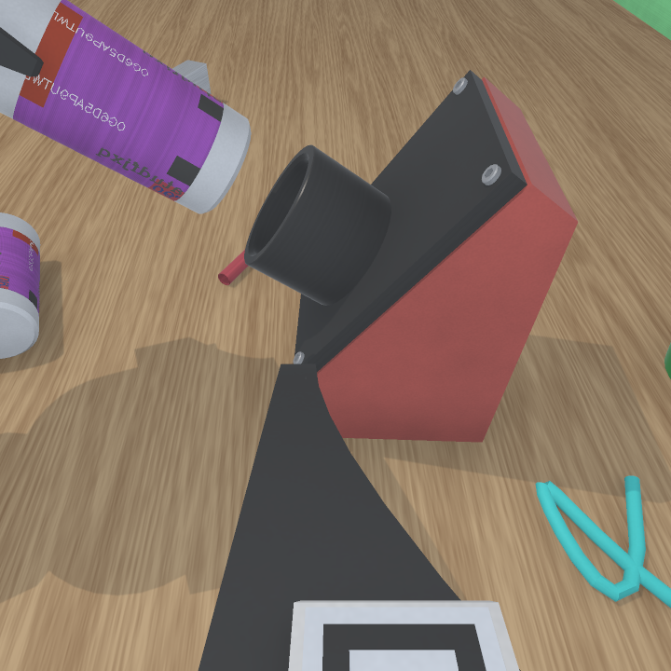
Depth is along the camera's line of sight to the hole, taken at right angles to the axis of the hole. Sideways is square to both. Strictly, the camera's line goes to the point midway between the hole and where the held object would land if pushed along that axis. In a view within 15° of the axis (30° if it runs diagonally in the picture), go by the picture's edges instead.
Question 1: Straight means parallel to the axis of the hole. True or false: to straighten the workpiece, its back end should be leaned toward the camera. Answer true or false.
false
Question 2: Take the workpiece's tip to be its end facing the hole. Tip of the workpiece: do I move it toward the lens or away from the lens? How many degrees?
Toward the lens, 9°
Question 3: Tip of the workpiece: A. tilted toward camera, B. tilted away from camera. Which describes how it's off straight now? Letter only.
B
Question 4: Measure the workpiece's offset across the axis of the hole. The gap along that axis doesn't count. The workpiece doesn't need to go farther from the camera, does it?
No, it doesn't.
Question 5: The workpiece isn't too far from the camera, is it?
Yes, it is.
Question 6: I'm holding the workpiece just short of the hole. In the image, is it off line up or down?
up
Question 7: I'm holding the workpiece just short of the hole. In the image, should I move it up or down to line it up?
down
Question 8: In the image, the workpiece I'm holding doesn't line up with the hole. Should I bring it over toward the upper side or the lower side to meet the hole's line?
lower
